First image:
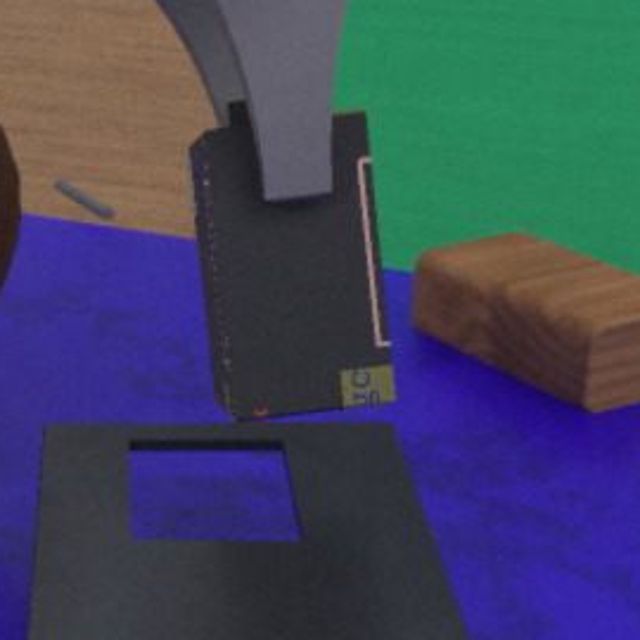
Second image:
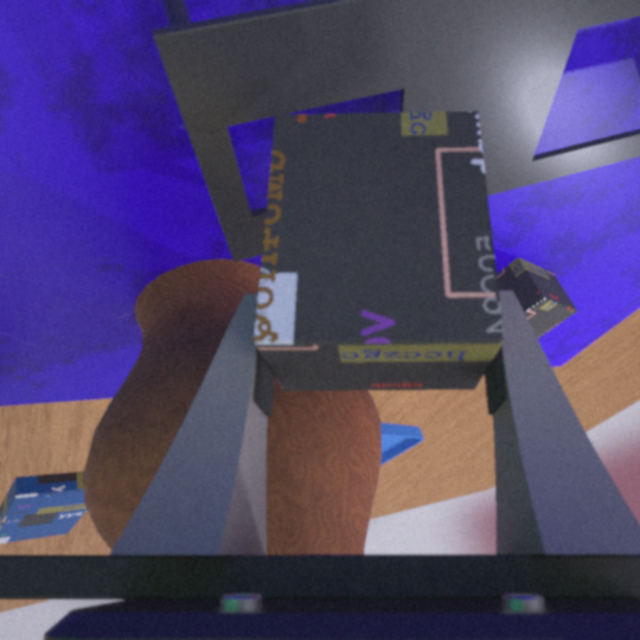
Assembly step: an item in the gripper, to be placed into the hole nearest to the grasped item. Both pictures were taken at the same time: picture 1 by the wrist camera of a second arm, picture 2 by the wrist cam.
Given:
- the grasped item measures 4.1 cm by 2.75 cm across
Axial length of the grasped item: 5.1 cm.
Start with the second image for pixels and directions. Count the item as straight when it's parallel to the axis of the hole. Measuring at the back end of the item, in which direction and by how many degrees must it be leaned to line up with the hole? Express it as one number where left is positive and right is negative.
-20°

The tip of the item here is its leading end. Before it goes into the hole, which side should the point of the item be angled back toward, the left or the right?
It should be angled back toward the left.

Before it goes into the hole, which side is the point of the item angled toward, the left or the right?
It's angled toward the right.

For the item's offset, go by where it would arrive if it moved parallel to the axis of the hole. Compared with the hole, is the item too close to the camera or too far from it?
Too close

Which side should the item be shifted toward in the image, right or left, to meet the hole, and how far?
Left, 12 mm

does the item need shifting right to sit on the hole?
no

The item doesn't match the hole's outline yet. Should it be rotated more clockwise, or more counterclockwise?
It should be rotated more clockwise.
